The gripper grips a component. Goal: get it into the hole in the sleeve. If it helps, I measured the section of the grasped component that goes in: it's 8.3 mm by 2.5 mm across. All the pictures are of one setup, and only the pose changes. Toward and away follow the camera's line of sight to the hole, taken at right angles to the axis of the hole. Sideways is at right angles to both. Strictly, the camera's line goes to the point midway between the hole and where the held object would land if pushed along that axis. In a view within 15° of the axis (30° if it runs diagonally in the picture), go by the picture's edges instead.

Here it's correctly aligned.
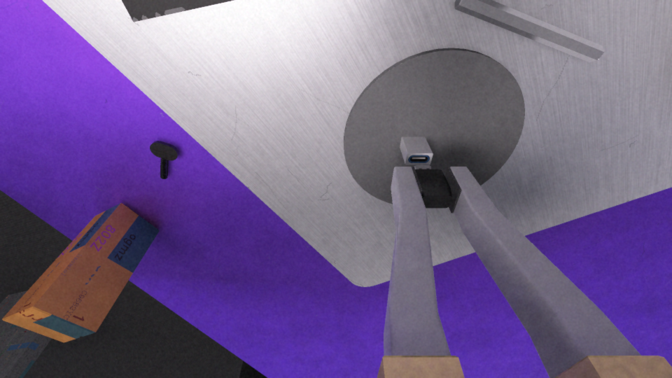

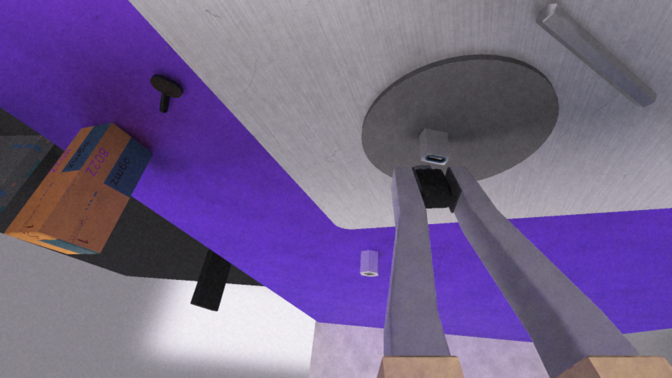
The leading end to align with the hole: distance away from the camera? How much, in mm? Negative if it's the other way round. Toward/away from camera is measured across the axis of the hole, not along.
+4.9
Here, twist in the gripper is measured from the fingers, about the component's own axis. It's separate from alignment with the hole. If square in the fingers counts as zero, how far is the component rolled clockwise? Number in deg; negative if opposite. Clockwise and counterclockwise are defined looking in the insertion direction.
-2
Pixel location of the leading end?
(422, 167)

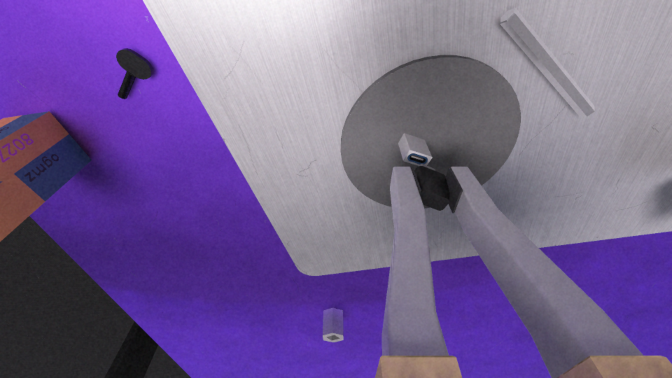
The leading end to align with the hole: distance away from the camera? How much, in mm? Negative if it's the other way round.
-2.1
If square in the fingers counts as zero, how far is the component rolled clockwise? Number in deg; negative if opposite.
+19
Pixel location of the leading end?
(427, 167)

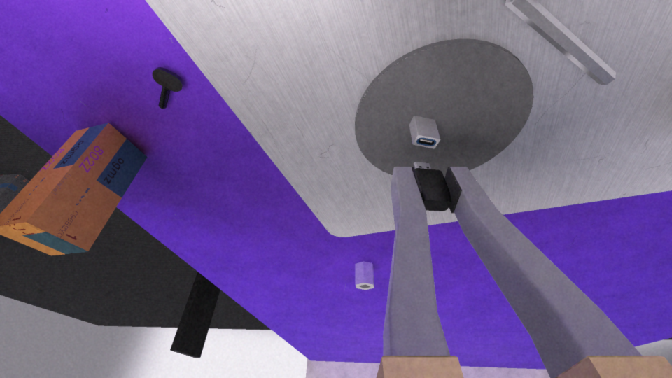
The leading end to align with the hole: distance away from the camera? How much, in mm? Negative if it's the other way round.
+5.8
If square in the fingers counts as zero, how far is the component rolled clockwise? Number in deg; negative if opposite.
+10
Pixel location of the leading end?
(421, 164)

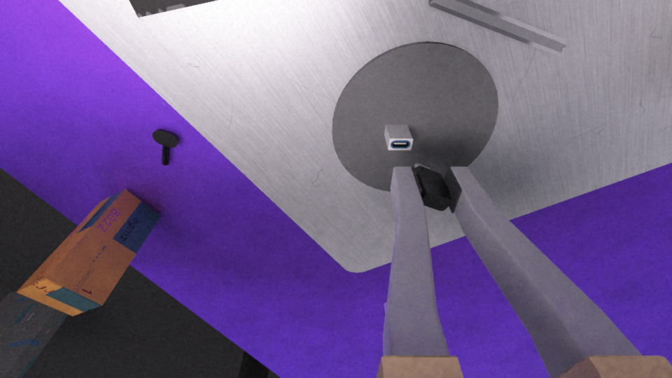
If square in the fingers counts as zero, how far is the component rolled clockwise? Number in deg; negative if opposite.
+24
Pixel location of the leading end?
(422, 167)

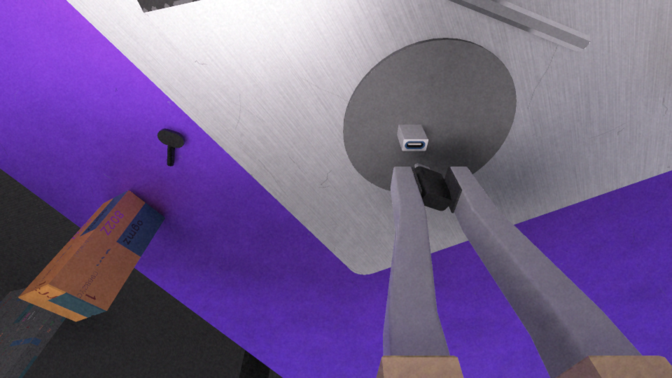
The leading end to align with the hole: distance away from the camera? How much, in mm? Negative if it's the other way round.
-1.5
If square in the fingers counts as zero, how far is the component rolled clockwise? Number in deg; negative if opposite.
+23
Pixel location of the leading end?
(422, 166)

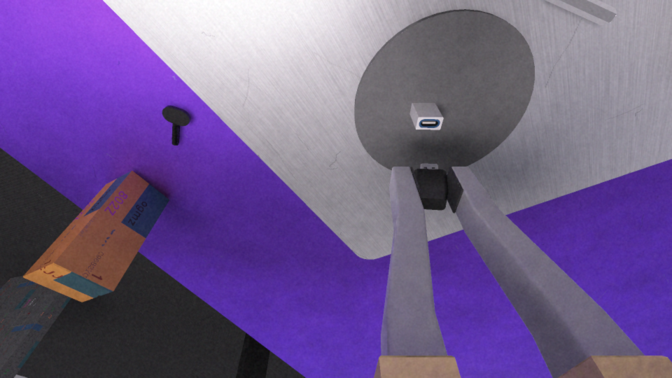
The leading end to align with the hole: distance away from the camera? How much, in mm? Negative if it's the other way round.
-7.7
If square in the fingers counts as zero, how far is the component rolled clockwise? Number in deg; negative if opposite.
-8
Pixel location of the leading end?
(429, 165)

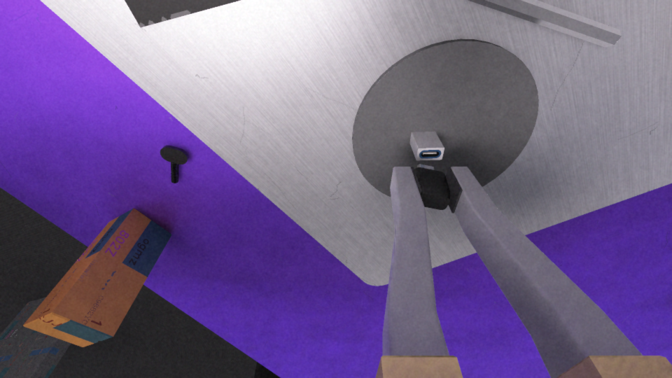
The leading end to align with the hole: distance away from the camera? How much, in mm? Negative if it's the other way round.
-1.4
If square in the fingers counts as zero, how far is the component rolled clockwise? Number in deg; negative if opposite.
+9
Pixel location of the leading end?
(425, 167)
